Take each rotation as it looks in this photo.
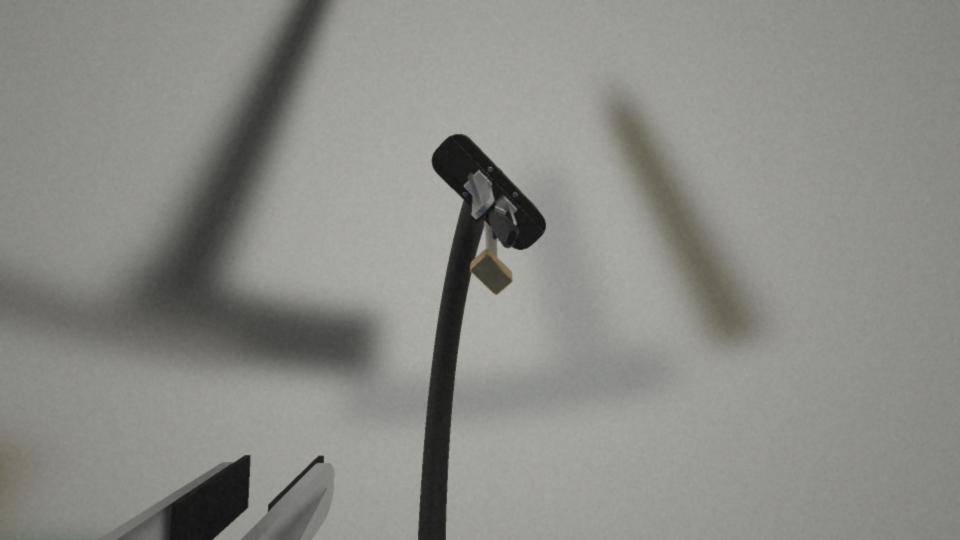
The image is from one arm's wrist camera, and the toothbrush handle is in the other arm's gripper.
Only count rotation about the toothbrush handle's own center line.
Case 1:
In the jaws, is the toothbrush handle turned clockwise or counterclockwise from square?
counterclockwise
